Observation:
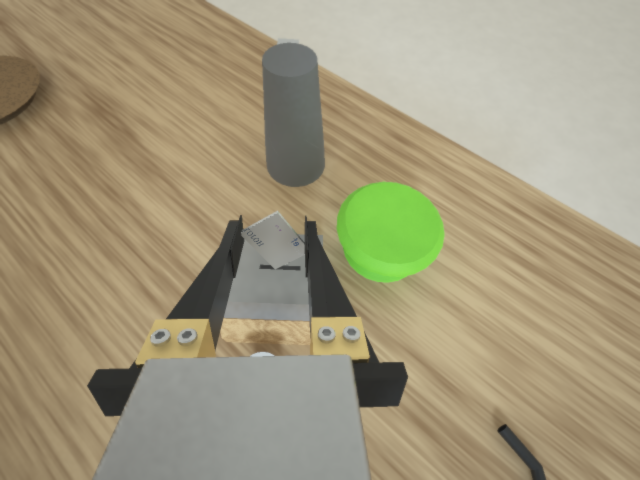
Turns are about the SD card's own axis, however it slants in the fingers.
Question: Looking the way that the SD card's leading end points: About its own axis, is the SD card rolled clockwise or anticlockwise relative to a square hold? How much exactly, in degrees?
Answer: anticlockwise, 1 deg
